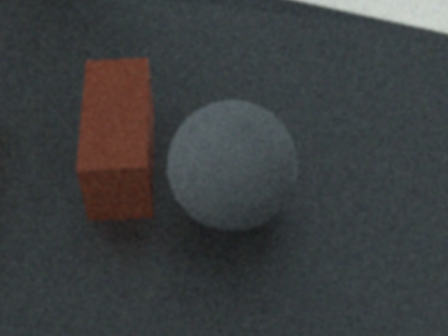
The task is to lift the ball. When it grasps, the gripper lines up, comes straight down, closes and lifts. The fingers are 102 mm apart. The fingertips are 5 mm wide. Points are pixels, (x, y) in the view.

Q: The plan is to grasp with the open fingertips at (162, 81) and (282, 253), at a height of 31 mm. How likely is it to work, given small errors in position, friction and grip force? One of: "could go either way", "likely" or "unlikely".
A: could go either way
